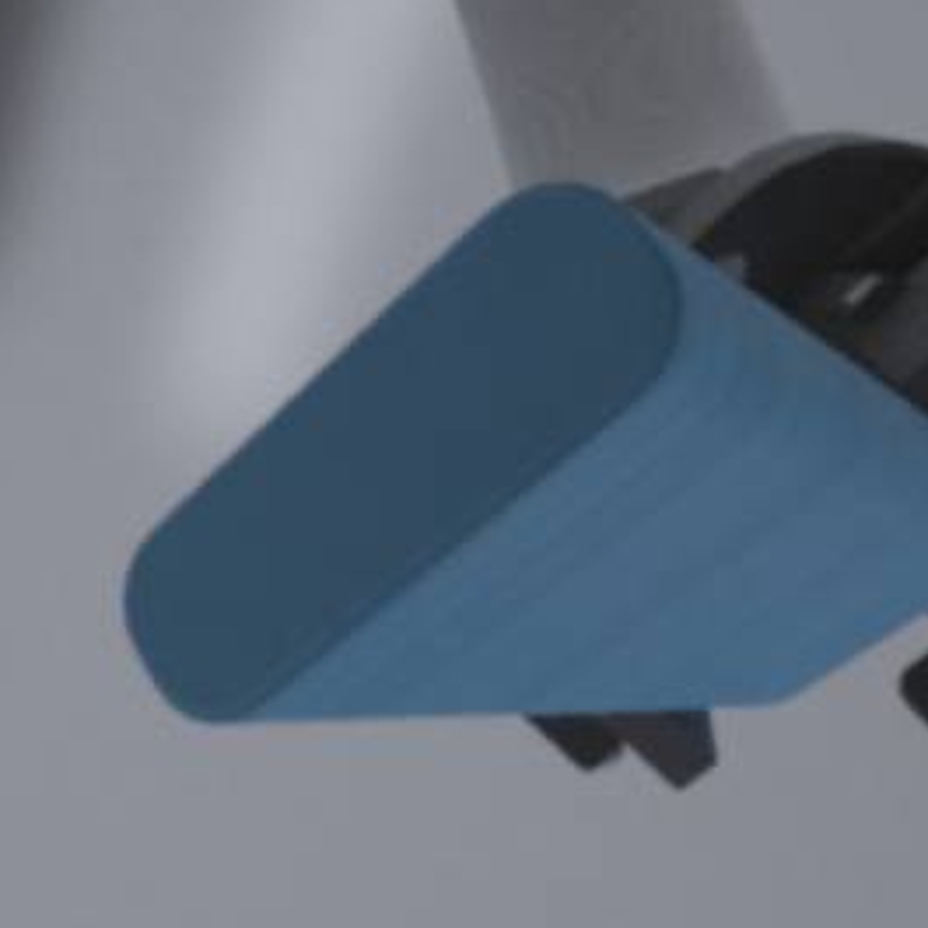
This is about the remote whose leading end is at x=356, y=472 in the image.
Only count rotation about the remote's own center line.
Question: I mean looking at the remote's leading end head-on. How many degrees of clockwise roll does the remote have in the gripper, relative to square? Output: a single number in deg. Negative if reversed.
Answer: 4

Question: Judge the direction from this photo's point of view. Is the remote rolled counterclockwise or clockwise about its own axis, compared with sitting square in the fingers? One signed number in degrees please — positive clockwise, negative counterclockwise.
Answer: 4

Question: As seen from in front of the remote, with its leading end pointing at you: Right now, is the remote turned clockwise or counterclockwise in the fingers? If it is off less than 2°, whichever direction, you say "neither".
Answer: clockwise

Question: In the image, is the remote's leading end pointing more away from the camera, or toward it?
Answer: toward
